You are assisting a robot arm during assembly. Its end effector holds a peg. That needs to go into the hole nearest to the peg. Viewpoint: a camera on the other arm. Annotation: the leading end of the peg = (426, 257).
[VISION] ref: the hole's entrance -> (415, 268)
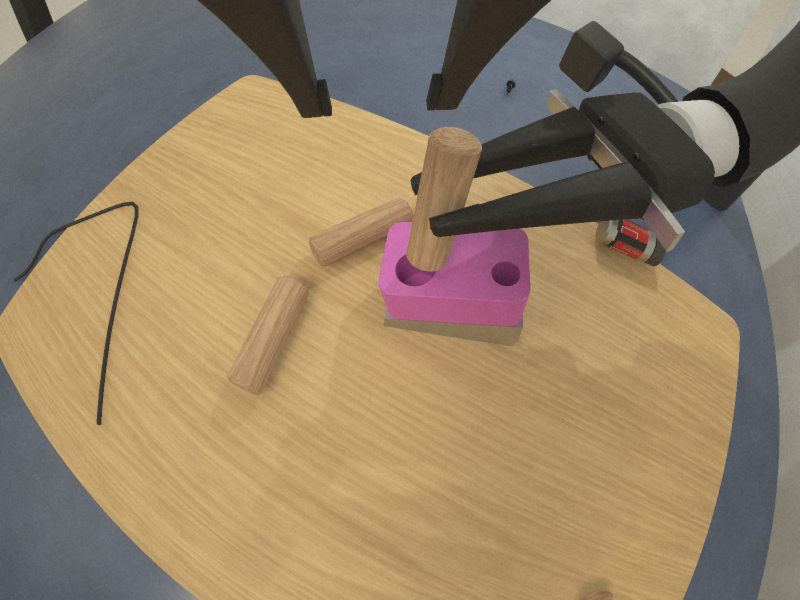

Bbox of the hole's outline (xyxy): [395, 251, 436, 286]
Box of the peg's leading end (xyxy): [409, 245, 443, 270]
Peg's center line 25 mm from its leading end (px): (434, 226)
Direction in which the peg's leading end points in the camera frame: [-0.12, 0.60, 0.79]
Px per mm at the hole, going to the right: 1.7
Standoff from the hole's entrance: 7 mm
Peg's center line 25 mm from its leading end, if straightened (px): (422, 231)
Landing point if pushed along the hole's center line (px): (427, 264)

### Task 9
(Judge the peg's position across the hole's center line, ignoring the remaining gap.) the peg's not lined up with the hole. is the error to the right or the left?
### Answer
to the right

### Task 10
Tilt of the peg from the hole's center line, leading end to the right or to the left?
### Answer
Left

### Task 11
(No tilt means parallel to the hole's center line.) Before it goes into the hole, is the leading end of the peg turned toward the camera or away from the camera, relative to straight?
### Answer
toward

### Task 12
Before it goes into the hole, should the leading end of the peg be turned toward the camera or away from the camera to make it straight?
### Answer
away
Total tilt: 17°
